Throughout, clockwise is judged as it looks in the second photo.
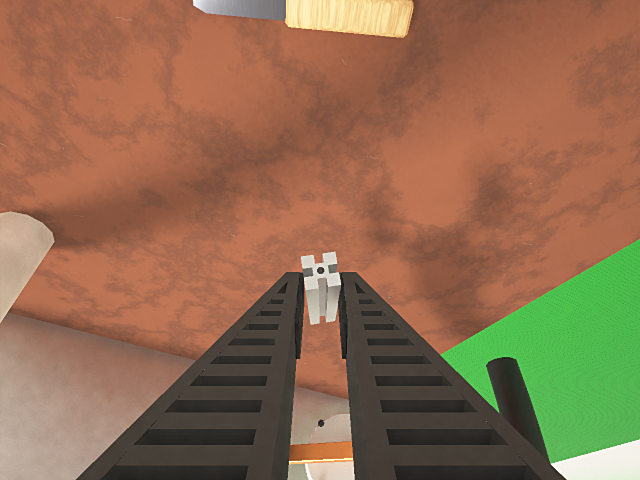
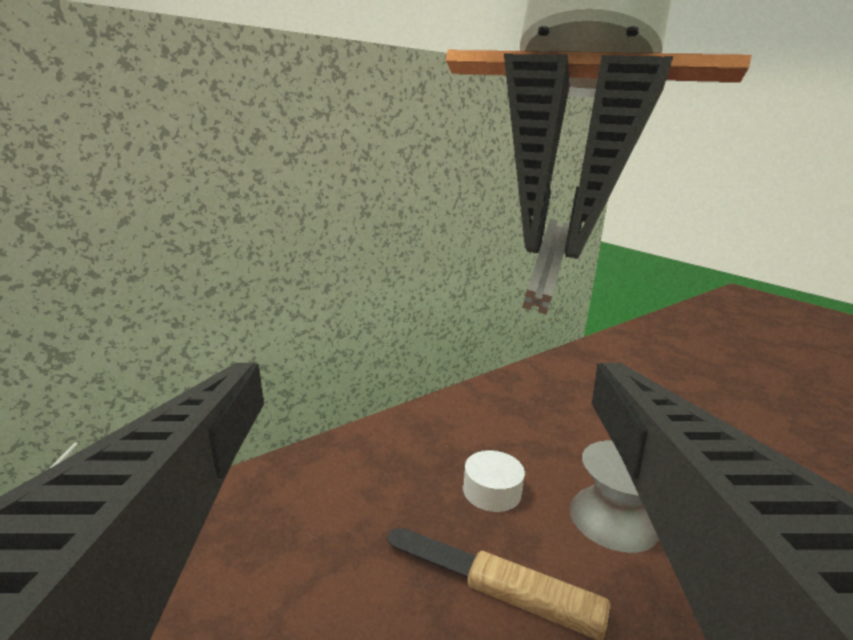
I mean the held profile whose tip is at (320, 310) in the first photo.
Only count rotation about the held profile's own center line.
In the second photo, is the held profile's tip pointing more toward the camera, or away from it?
Toward
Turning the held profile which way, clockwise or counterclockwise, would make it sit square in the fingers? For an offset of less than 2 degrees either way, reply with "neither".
Counterclockwise
